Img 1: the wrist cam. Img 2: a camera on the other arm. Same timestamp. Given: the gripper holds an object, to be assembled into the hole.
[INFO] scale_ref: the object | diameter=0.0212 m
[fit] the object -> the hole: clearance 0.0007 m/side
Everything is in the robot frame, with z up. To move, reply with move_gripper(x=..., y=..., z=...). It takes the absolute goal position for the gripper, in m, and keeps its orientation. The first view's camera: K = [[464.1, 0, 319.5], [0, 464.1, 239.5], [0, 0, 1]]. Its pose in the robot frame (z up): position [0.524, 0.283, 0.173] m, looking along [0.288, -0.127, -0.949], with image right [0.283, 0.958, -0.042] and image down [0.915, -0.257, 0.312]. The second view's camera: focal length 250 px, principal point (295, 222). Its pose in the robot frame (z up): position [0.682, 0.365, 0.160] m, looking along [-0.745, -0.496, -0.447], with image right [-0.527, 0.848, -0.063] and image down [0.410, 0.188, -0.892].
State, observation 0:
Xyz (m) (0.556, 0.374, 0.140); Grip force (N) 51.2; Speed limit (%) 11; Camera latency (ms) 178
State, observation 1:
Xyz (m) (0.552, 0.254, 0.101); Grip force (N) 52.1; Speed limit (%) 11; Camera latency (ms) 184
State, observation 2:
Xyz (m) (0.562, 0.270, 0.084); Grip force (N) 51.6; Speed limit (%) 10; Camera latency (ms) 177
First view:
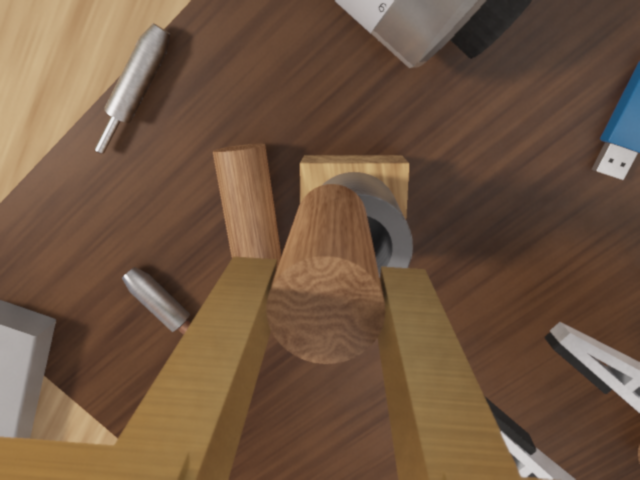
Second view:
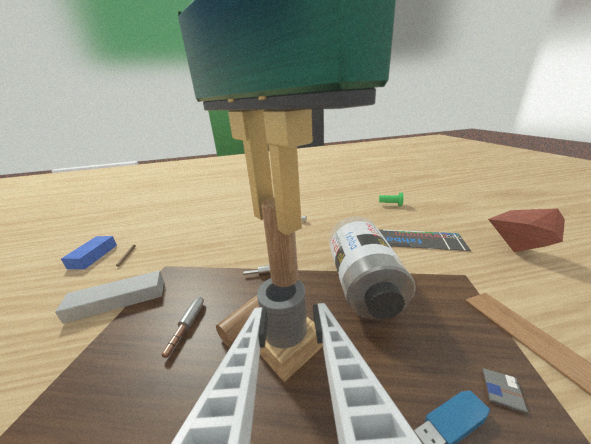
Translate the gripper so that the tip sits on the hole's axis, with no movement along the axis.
move_gripper(x=0.574, y=0.275, z=0.084)
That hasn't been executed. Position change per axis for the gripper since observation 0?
(0.006, -0.104, -0.056)
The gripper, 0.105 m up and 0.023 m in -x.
move_gripper(x=0.539, y=0.270, z=0.189)
